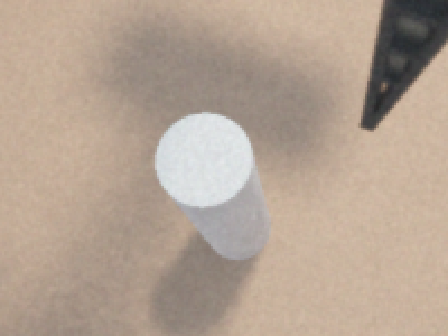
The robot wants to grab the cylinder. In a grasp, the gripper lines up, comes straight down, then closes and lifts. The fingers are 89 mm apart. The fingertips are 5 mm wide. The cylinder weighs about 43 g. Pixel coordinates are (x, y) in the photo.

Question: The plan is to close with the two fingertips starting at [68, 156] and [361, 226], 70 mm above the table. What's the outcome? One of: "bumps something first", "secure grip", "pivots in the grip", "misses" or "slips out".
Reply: secure grip
